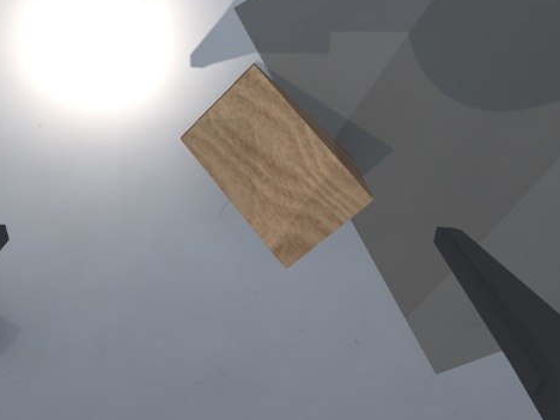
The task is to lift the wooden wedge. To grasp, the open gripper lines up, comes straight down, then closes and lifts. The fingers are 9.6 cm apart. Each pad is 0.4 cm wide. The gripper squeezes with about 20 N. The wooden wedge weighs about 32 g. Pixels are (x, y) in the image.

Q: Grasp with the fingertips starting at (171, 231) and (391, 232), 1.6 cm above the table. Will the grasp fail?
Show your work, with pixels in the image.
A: Way in: clear.
The fingers overlap it by 1.9 cm from their tips.
They meet a corner or a slope.
That's too steep for friction to hold.
Answer: Yes
